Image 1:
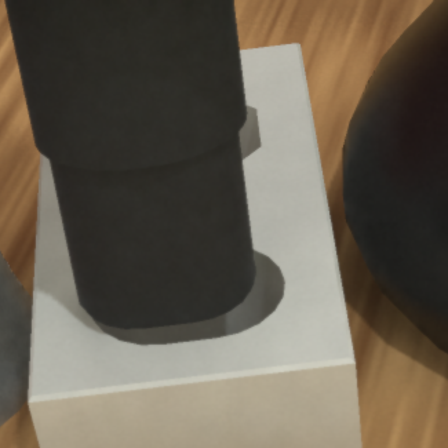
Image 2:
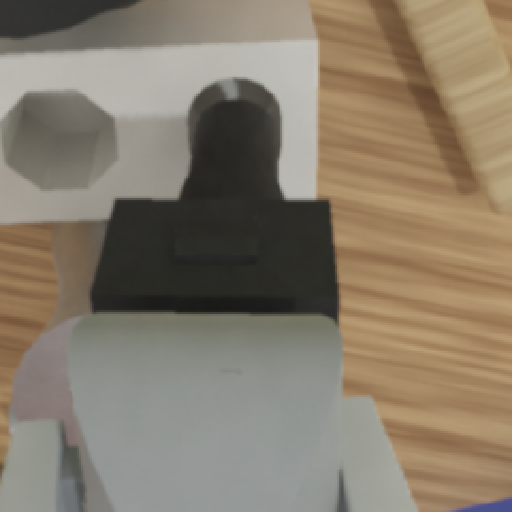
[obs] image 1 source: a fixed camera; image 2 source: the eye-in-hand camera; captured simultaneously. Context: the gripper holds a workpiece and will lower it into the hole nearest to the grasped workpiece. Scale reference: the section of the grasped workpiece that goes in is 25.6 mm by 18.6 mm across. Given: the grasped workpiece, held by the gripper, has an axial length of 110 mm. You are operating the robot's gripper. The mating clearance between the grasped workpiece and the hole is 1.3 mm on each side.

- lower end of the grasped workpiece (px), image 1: [167, 289]
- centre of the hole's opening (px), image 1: [187, 293]
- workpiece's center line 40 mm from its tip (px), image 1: [125, 30]
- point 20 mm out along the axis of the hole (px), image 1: [168, 178]
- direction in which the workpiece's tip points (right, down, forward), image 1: [0.10, 0.77, 0.63]
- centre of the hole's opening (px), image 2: [235, 133]
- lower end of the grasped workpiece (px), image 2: [236, 146]
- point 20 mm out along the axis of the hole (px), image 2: [238, 182]
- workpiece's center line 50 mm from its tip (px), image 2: [227, 291]
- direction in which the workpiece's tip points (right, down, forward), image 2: [0.08, -0.47, 0.88]
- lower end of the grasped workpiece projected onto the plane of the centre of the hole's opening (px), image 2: [236, 143]
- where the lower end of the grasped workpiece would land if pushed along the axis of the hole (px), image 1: [168, 296]
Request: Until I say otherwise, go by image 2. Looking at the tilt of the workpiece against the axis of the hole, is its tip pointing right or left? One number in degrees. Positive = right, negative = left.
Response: 4
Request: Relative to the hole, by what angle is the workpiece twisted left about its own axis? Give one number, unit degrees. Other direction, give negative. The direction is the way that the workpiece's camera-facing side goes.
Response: 0
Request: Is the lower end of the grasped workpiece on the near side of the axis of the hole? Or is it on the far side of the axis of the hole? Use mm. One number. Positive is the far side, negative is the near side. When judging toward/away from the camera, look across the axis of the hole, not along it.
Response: 2.7
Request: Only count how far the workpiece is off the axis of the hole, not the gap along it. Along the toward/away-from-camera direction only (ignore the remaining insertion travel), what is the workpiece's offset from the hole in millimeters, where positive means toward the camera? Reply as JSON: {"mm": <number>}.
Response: {"mm": -2.7}
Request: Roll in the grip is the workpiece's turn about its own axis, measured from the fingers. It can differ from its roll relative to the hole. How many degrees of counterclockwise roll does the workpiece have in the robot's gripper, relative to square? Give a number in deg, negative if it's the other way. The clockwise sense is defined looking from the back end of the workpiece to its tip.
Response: 0
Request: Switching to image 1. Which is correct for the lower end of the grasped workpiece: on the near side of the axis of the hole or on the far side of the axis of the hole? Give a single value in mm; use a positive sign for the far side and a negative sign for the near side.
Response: 0.0
